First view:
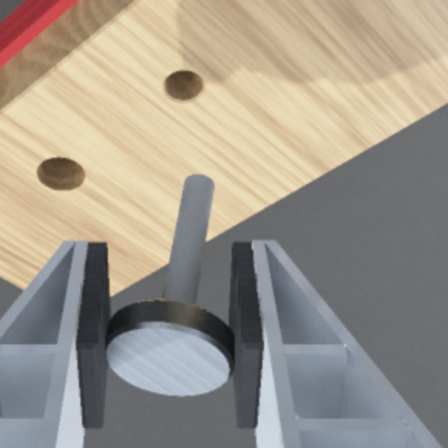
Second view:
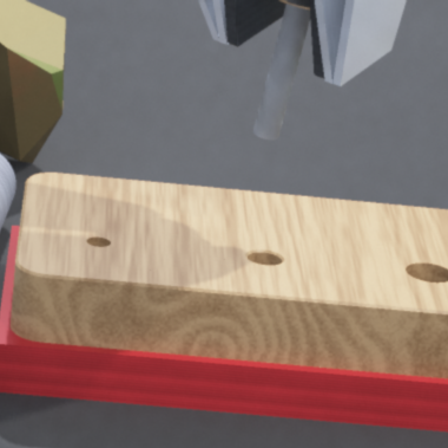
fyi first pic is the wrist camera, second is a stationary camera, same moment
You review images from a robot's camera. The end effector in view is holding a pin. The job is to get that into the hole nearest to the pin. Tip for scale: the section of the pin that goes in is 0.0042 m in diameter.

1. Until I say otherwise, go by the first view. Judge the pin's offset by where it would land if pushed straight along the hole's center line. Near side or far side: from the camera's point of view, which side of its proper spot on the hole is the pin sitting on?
Near side

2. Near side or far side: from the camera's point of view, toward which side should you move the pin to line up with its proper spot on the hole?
Far side

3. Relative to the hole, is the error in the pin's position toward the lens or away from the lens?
Toward the lens

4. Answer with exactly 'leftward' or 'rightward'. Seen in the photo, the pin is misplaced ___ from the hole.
rightward

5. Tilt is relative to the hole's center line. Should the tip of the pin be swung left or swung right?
It should be swung left.
